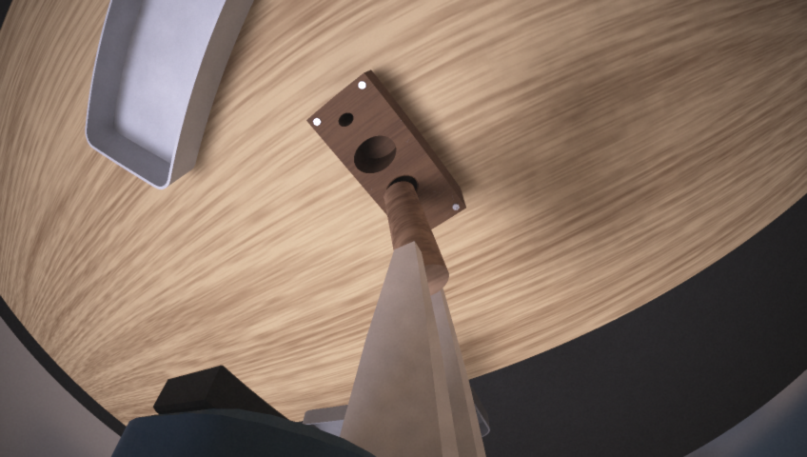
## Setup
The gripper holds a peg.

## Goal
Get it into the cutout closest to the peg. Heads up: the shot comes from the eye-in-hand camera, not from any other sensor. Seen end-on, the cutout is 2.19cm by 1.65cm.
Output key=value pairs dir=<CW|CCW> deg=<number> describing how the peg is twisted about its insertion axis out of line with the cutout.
dir=CW deg=9

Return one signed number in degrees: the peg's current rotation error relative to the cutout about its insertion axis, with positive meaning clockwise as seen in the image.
9

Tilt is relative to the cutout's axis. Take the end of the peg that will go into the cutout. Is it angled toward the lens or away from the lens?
Away from the lens

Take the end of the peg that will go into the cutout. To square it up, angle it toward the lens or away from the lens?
Toward the lens

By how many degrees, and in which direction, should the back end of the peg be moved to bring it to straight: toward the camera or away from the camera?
3°, away from the camera

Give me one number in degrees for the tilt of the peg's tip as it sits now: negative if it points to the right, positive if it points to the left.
+8°

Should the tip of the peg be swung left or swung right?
It should be swung right.

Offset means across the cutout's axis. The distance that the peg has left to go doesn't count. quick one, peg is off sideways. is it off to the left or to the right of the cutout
to the left

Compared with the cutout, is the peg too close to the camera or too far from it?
Too far
